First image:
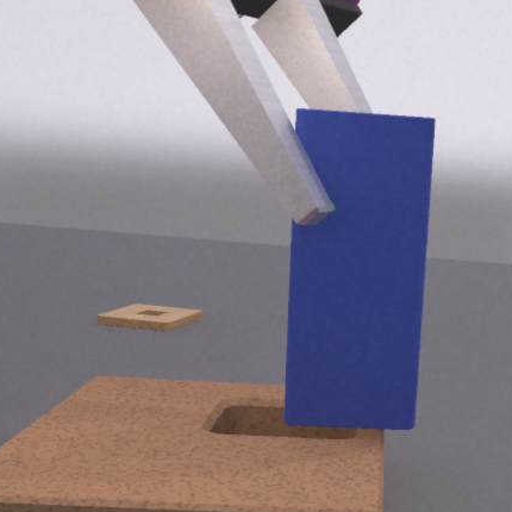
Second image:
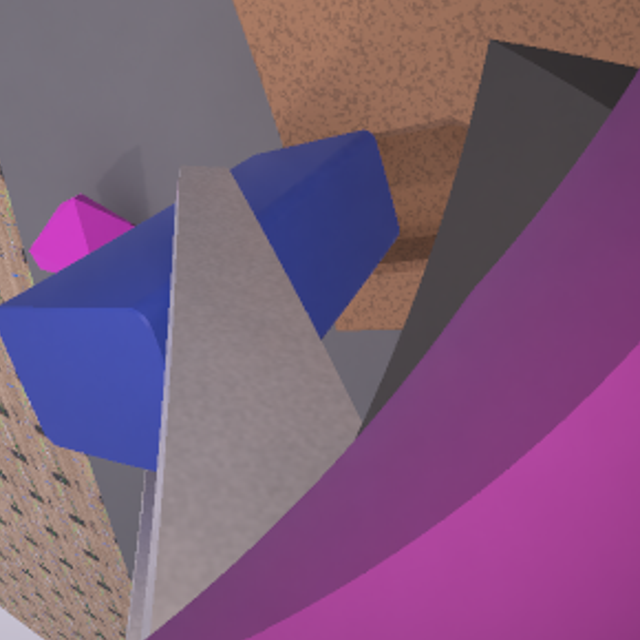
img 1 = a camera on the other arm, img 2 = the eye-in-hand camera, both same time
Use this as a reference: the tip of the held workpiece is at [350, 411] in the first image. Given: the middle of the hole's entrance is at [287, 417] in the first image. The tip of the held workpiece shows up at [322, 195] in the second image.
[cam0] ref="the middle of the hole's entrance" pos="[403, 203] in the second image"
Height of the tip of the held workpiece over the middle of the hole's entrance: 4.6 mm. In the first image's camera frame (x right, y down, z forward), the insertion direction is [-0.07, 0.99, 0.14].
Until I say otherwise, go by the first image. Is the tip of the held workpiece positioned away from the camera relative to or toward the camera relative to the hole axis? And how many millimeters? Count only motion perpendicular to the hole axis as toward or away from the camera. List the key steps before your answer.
The first image: leading end at [350, 411], hole at [287, 417]
The second image: leading end at [322, 195], hole at [403, 203]
Let g be the gap along the axis, d the offset away from the first image's camera, and s the offset to the right in the first image
s ≈ 18.4 mm
In the first image it looks 1.9 mm out along the axis: 0.96 g + 0.3 d - 0.01 s = 1.9
In the second image it looks -18.0 mm across the axis (right is positive): 0.75 d - 0.66 s = -18.0
Solving: g = 4.6 mm, d = -7.8 mm
Answer: Toward, 7.8 mm
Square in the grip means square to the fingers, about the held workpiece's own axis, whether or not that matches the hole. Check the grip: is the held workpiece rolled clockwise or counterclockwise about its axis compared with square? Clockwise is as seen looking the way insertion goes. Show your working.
Across its leading end, its midline runs from [287, 409] to [413, 414]
Square in the fingers, that would run from [298, 399] to [405, 424]
So it's rolled about 30° counterclockwise
Answer: Counterclockwise
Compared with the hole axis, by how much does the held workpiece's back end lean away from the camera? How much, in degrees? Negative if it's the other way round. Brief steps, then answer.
If it were straight, the held workpiece would be seen about 73° from end-on
It's seen about 71° from end-on
Its back end leans 73 - 71 = 2° toward the camera, so its leading end points away from the camera
Answer: -2
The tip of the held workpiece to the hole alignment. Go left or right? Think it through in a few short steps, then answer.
Leading end at [350, 411], hole at [287, 417]
Gap along the axis ≈ 4.6 mm
Pushed straight in, it lands at [349, 426]
Its miss has a component of 62.8 px right
Scale that way ≈ 3.42 px/mm
Offset = 62.8 / 3.42 = 18.4 mm
Answer: Left
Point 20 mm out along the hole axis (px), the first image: [290, 351]
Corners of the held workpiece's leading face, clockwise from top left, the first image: [292, 394], [410, 399], [415, 430], [282, 425]
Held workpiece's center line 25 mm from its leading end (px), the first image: [355, 328]
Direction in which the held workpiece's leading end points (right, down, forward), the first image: [-0.07, 0.98, 0.17]
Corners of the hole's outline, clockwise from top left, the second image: [312, 154], [468, 123], [495, 256], [345, 269]
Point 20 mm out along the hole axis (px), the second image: [379, 239]
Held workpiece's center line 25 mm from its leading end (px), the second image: [277, 235]
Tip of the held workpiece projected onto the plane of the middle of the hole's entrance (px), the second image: [329, 188]
